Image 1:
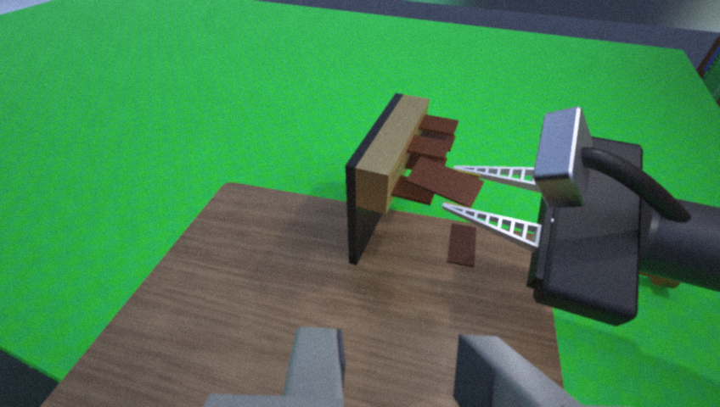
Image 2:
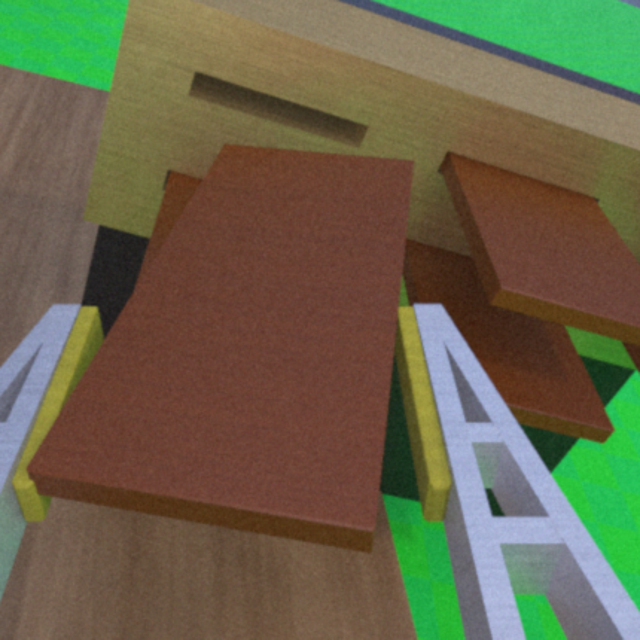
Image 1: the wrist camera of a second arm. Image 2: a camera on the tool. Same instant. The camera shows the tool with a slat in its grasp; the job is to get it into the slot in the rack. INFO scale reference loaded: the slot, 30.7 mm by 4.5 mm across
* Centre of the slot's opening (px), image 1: (397, 169)
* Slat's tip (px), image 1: (413, 168)
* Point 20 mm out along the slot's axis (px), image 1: (418, 174)
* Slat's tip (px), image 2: (317, 160)
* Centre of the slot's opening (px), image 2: (279, 110)
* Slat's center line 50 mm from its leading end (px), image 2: (233, 400)
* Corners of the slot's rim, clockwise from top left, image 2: (194, 71), (368, 126), (359, 148), (188, 95)
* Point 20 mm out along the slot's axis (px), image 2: (277, 167)
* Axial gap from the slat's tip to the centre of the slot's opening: 13.4 mm
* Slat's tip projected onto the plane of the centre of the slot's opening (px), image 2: (315, 124)
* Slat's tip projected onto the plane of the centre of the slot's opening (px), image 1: (399, 165)

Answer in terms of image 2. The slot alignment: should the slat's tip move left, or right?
Left

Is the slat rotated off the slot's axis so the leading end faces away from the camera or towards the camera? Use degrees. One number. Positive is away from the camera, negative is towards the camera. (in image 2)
0

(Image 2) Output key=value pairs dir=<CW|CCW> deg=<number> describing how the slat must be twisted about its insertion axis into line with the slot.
dir=CW deg=19

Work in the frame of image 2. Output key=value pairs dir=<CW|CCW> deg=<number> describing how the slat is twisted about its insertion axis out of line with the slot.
dir=CCW deg=19

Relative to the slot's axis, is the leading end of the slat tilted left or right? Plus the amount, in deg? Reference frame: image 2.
Right, 11 deg

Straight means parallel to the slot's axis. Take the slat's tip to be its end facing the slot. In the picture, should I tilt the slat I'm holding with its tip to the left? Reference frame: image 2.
Yes

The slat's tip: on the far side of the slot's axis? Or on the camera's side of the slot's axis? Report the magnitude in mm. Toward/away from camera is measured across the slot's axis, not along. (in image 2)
Far side, 2.5 mm

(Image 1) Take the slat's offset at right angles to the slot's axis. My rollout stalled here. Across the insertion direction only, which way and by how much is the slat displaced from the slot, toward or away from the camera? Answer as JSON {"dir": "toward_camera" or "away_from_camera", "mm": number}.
{"dir": "away_from_camera", "mm": 5.4}

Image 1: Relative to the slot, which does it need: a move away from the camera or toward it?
toward

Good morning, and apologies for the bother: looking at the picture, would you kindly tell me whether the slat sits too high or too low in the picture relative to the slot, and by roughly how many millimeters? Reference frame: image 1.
Too high, by 3.7 mm

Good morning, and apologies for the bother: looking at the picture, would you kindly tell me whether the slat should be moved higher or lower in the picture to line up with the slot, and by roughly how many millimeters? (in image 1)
Lower, by 3.7 mm
